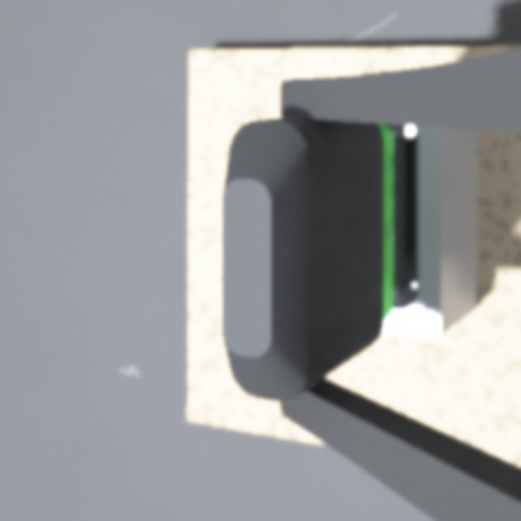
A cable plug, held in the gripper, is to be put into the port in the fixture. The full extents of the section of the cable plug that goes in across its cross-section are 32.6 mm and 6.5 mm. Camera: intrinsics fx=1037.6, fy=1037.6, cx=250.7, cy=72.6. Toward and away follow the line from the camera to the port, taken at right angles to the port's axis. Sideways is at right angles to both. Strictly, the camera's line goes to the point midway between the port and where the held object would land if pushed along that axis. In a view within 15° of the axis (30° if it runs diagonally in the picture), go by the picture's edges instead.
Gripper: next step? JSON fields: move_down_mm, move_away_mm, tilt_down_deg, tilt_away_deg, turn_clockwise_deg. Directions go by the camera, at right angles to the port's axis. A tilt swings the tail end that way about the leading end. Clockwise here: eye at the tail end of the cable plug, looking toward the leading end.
{"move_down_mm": 0.0, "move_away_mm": -0.1, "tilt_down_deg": -1, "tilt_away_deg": 0, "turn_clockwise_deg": 0}
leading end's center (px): (374, 221)
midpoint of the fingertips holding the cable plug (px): (293, 244)
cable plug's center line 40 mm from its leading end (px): (265, 260)
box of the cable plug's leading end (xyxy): [355, 121, 393, 322]
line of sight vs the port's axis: 20 degrees
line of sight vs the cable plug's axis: 22 degrees
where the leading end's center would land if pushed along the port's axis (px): (397, 213)
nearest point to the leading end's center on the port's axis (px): (374, 220)
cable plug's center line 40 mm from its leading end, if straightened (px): (264, 257)
